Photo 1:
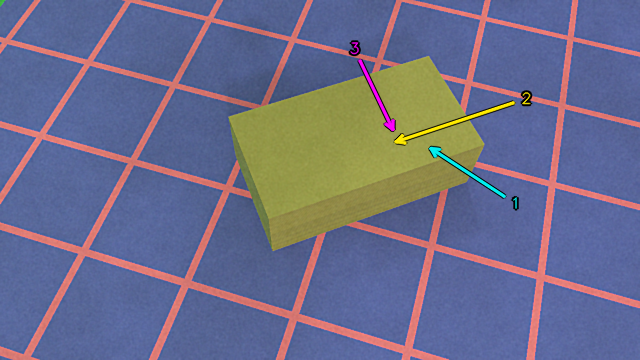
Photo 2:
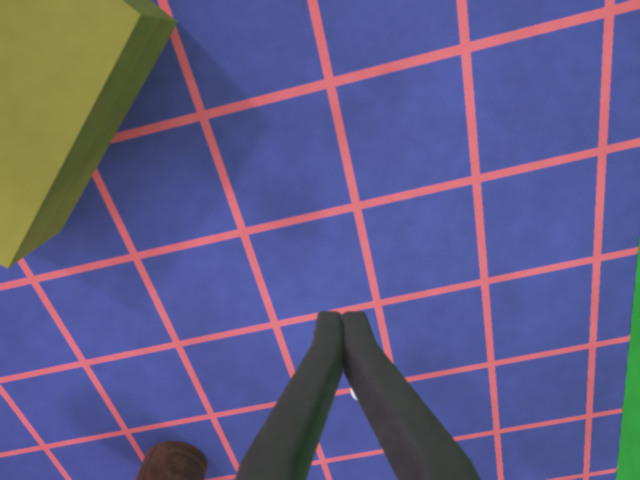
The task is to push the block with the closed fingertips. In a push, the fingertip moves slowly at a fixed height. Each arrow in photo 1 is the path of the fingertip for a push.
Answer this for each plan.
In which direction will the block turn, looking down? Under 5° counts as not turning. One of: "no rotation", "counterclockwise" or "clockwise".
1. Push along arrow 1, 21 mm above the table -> counterclockwise
